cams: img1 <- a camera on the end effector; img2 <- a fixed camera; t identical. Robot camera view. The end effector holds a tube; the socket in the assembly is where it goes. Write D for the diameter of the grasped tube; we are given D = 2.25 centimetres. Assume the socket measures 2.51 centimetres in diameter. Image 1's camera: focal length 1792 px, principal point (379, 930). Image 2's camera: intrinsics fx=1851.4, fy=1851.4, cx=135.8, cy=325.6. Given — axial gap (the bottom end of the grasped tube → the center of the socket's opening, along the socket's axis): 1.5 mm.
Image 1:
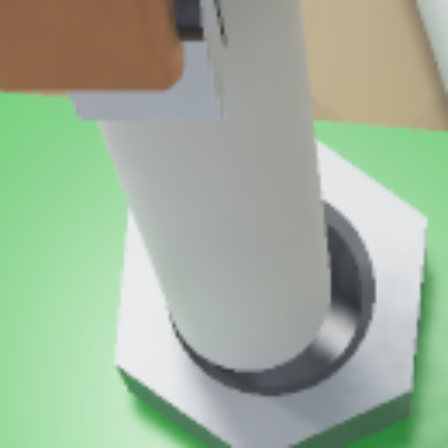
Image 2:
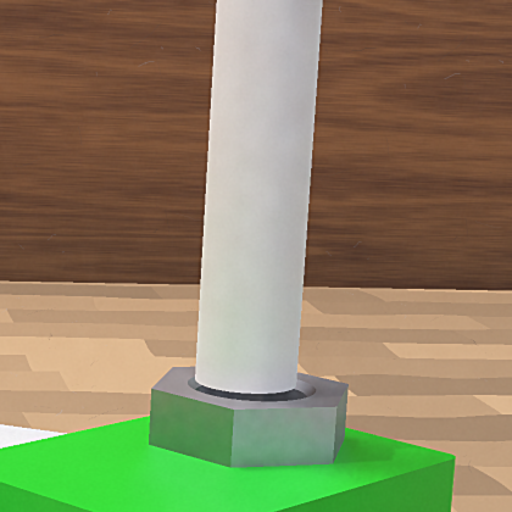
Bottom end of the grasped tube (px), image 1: (249, 288)
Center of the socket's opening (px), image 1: (270, 290)
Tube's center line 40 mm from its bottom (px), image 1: (219, 164)
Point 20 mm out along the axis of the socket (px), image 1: (259, 235)
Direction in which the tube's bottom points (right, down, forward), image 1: [0.01, -0.01, 1.00]
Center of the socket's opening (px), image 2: (251, 386)
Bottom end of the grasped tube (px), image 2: (245, 381)
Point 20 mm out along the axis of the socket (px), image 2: (257, 298)
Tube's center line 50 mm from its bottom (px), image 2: (259, 156)
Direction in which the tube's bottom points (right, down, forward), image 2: [-0.05, 0.98, 0.19]
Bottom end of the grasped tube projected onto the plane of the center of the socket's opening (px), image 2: (245, 388)
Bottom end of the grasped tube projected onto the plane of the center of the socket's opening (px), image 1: (249, 292)

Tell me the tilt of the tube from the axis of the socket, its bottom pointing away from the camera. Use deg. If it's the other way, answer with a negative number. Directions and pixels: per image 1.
0

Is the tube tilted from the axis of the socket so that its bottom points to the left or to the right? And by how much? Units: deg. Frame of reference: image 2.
0°

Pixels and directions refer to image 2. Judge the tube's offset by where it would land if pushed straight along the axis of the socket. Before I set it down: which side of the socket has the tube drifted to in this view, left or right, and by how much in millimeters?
Left, 1 millimeter

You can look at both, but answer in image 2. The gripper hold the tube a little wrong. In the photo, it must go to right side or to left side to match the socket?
Right side
